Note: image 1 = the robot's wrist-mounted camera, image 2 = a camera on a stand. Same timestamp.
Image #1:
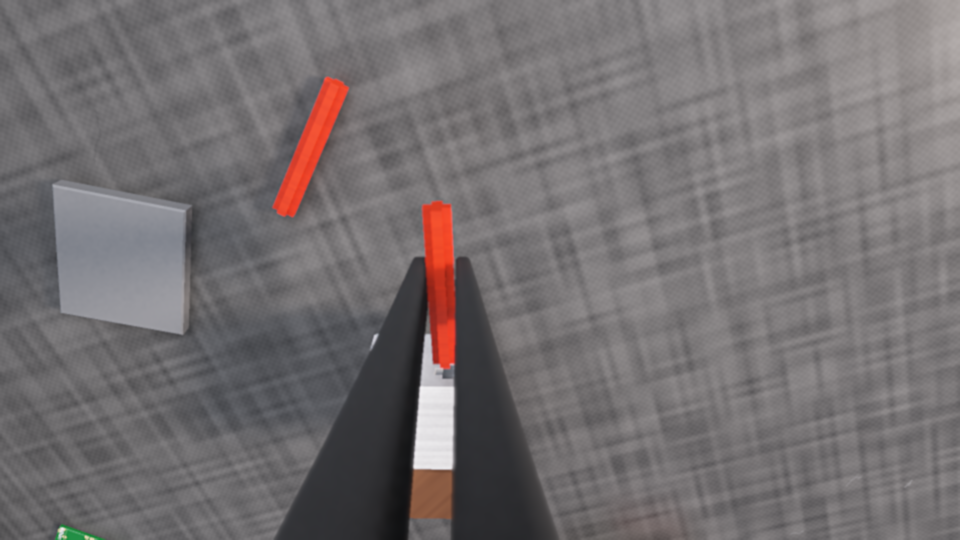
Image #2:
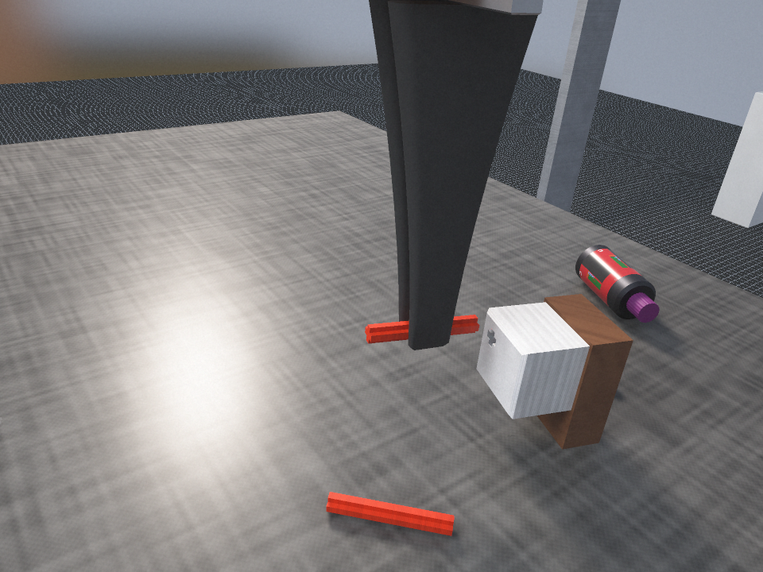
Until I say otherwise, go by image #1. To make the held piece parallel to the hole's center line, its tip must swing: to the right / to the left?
Left

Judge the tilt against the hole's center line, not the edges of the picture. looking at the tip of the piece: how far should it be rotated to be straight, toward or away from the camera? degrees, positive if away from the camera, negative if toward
-2°

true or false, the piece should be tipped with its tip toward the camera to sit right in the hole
true

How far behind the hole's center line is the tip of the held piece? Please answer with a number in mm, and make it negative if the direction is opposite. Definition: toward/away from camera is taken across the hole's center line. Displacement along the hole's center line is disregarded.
-8.4

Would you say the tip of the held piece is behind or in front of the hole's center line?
In front

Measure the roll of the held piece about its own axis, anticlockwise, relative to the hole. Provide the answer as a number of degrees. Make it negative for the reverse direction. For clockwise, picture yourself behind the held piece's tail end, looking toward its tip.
2
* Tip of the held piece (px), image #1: (445, 361)
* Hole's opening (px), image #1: (447, 371)
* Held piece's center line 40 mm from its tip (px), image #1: (437, 230)
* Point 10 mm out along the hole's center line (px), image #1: (447, 342)
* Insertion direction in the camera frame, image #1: [-0.02, 0.91, 0.42]
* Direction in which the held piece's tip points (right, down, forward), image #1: [0.02, 0.89, 0.46]
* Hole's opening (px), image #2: (491, 338)
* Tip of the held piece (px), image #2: (475, 323)
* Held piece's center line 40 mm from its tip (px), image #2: (383, 332)
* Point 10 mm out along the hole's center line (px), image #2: (469, 340)
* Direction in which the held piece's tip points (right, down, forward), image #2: [0.94, -0.07, 0.33]
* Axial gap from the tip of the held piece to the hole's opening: 9.1 mm
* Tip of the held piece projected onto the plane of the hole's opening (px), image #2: (495, 321)
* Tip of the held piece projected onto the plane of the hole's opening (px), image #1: (445, 388)

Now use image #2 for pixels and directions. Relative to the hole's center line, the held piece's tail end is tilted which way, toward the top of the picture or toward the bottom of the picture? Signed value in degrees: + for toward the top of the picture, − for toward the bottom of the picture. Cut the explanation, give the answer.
0
